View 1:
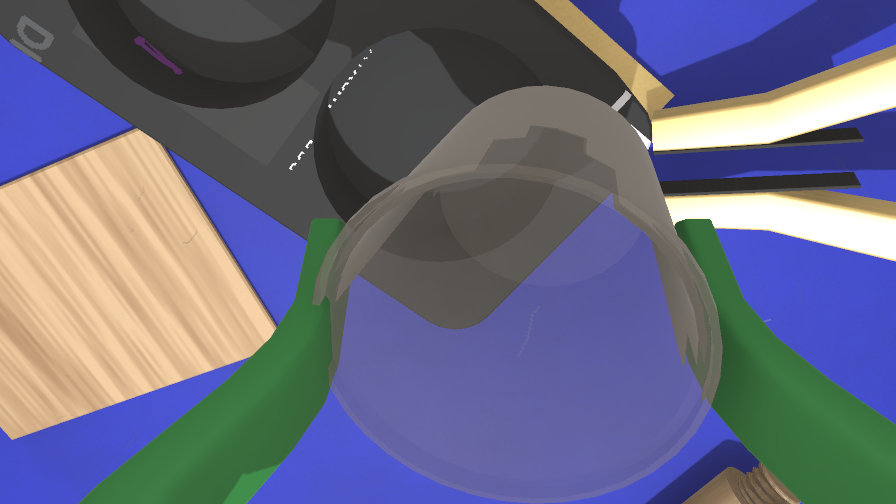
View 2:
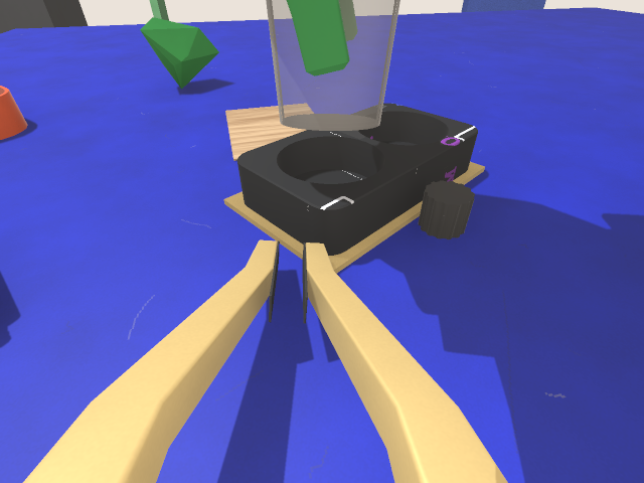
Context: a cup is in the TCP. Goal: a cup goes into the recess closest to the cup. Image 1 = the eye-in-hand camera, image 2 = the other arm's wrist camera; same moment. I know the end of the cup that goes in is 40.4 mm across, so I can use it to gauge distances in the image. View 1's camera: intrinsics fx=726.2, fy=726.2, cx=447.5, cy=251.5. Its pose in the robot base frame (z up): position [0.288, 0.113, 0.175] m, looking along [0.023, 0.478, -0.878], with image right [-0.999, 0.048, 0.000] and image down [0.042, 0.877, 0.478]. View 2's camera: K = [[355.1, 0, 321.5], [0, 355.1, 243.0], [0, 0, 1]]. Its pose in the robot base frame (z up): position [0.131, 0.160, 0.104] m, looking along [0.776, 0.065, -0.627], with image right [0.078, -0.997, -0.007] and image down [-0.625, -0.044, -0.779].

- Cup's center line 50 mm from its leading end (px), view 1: [505, 355]
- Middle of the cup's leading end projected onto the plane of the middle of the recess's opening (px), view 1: [529, 146]
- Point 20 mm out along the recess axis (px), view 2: [330, 116]
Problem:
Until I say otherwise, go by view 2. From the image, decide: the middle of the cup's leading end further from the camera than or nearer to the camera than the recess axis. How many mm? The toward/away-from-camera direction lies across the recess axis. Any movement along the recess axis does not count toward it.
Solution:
Nearer, 19.8 mm
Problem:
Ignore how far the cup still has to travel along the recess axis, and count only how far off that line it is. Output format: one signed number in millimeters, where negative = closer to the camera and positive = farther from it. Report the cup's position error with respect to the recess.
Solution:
-19.8
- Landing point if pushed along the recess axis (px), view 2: [329, 176]
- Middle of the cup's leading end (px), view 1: [542, 193]
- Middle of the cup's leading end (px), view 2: [330, 122]
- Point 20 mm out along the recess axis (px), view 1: [435, 192]
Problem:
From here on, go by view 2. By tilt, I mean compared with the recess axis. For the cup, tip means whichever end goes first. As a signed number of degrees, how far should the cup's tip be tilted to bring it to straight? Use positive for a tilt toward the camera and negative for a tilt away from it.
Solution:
-11.7°
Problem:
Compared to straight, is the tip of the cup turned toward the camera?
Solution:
Yes
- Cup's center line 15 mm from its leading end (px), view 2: [330, 81]
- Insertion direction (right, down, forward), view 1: [0.00, -0.48, 0.88]
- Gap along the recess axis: 24.6 mm
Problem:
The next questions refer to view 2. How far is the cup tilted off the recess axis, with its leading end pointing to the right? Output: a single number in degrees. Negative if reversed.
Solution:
-0.9
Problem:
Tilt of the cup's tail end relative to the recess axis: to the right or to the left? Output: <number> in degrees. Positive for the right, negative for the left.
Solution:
+0.9
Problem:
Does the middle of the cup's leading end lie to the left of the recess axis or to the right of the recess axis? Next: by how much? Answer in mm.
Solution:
Left, 0.4 mm
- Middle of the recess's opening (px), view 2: [330, 157]
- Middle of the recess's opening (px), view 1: [437, 154]
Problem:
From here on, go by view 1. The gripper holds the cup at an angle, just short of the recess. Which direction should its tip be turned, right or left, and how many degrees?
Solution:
Left, 11.7 degrees
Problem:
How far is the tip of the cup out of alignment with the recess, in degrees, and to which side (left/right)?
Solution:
11.7 degrees, right
